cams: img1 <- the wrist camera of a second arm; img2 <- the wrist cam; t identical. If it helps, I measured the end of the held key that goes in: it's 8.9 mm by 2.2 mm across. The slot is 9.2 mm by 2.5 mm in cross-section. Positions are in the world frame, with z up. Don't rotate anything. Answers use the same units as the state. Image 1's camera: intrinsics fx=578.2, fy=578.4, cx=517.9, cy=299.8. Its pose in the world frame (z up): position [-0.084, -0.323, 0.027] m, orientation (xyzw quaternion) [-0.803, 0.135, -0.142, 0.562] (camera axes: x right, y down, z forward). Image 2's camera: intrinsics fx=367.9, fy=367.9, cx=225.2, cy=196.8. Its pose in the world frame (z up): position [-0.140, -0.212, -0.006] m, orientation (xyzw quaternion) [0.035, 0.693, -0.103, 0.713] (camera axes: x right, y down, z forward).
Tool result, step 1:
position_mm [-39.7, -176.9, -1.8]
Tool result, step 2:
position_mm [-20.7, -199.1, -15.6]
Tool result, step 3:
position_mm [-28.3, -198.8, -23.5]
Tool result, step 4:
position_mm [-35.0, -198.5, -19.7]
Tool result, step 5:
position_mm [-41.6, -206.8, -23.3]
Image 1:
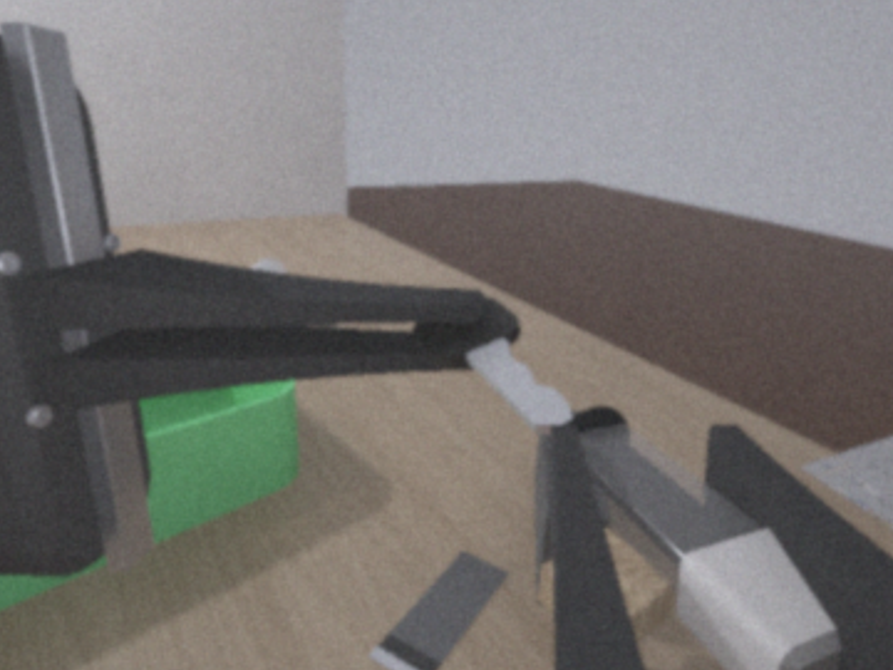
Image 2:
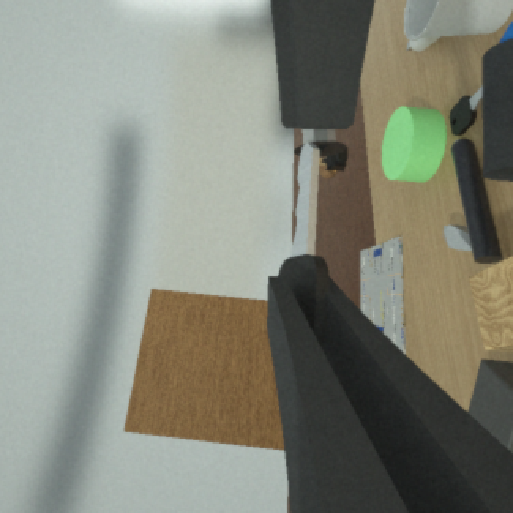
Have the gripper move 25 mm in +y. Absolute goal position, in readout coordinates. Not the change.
[-41.6, -181.8, -23.3]

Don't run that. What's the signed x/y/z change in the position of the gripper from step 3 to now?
[-13.3, -8.0, 0.2]
